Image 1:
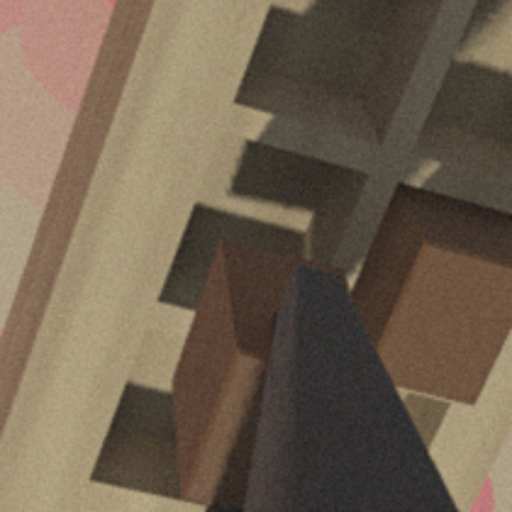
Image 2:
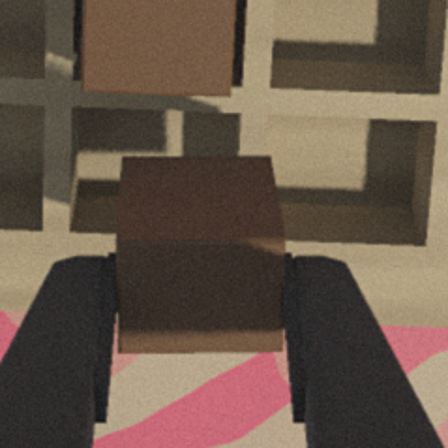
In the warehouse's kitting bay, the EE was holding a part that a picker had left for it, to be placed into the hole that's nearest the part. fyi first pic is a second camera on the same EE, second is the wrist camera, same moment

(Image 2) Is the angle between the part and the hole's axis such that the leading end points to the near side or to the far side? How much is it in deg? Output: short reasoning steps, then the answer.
If it were straight, the part would be seen about 23° from end-on
It's seen about 26° from end-on
Its back end leans 26 - 23 = 3° to the far side, so its leading end points to the near side
So: Near side, 3°

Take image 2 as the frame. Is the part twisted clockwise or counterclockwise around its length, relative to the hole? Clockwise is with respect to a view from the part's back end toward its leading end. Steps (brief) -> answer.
Across its leading end, its midline runs from [126, 207] to [266, 205]
Matched to the hole, that would run from [126, 204] to [266, 208]
So it's rolled about 2° counterclockwise
So: Counterclockwise
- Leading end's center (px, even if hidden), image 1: [256, 323]
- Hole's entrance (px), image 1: [262, 238]
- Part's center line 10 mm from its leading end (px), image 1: [265, 377]
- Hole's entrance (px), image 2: [154, 173]
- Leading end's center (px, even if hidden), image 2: [196, 206]
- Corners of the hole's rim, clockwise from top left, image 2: [71, 106], [241, 113], [234, 239], [69, 232]
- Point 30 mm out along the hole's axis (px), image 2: [145, 288]
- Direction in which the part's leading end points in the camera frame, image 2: [-0.02, -0.29, 0.96]
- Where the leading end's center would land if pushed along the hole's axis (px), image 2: [196, 175]
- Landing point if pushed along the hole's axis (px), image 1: [244, 279]

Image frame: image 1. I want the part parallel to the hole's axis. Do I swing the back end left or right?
Right

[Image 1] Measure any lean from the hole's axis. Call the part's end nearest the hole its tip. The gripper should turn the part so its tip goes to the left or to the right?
So the tip goes to the left.
